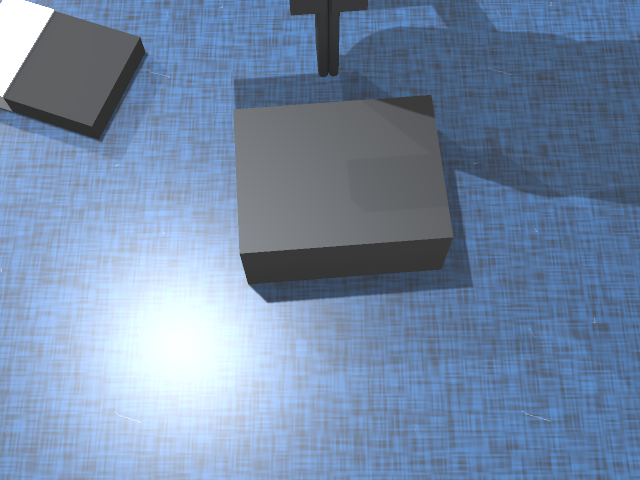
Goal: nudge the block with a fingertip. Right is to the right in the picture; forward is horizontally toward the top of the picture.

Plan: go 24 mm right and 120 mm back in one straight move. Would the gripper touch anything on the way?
Yes.
